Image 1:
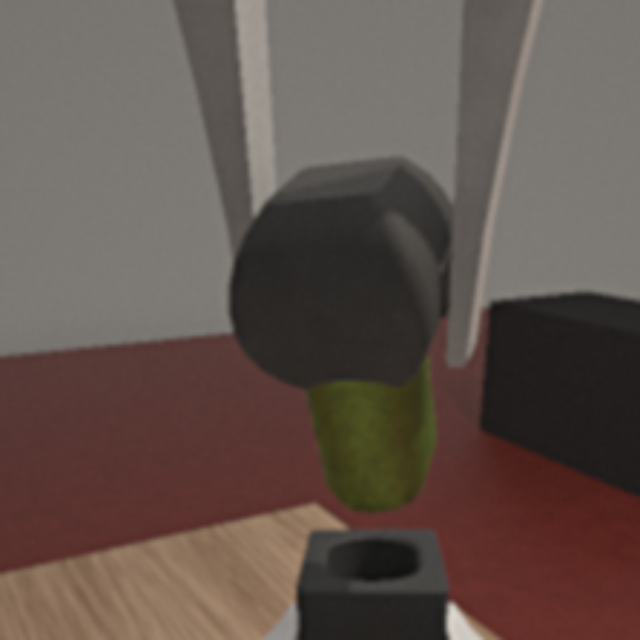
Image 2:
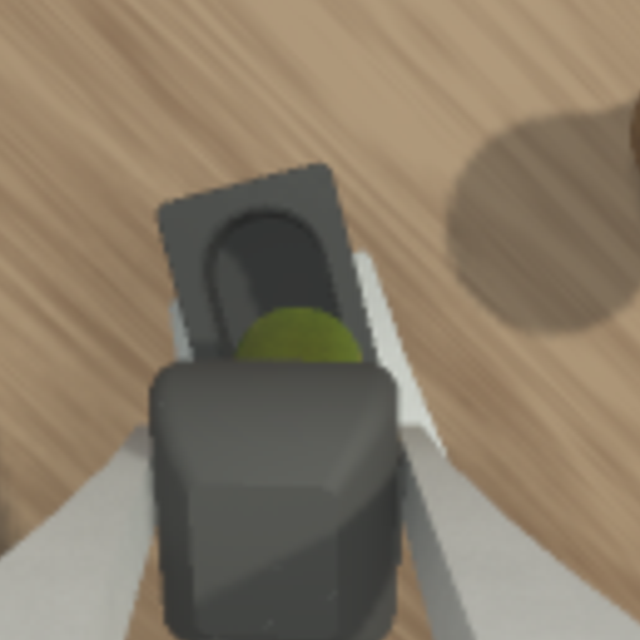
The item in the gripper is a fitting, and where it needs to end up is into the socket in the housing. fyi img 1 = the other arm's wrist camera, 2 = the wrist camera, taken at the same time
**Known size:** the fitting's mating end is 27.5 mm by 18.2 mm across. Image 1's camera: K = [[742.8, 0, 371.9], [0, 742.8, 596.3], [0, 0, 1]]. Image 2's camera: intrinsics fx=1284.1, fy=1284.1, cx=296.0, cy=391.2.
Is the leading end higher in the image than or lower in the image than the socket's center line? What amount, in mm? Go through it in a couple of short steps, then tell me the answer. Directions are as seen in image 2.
Leading end at (301, 385), socket at (270, 299)
Gap along the axis ≈ 20.2 mm
Pushed straight in, it lands at (304, 377)
Its miss has a component of 77.8 px toward the bottom of the picture
Scale that way ≈ 6.22 px/mm
Offset = 77.8 / 6.22 = 12.5 mm
=> 12.5 mm lower

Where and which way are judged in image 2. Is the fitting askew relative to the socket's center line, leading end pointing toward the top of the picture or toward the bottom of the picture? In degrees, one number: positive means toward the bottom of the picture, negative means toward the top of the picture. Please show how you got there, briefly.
Leading end at (301, 385)
30 mm back along its center line: (281, 483)
If it were straight, that would be at (296, 402)
The difference has a component of 82.5 px toward the bottom of the picture
At about 8.07 px/mm, that's 82.5 / 8.07 = 10.2 mm
Its tail end leans asin(10.2 / 30) = 20° that way, so its leading end points toward the top of the picture
=> -20

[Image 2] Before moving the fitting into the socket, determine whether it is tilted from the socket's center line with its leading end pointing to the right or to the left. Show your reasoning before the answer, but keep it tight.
Leading end at (301, 385)
30 mm back along its center line: (281, 483)
If it were straight, that would be at (296, 402)
The difference has a component of 15.7 px to the left
At about 8.12 px/mm, that's 15.7 / 8.12 = 1.9 mm
Its tail end leans asin(1.9 / 30) = 4° that way, so its leading end points to the right
=> right

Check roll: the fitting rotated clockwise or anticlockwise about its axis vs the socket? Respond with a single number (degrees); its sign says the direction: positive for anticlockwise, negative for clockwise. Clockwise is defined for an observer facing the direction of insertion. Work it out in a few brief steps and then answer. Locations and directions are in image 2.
Across its leading end, its midline runs from (249, 384) to (354, 386)
Matched to the socket, that would run from (251, 396) to (353, 374)
So it's rolled about 14° clockwise
=> -14
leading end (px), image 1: (384, 475)
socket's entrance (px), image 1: (372, 555)
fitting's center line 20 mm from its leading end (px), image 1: (368, 372)
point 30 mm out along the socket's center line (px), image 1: (372, 410)
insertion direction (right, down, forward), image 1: [0.00, 0.92, 0.38]
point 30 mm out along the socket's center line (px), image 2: (260, 299)
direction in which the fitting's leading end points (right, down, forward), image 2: [0.09, -0.41, 0.91]
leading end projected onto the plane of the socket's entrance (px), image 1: (384, 579)
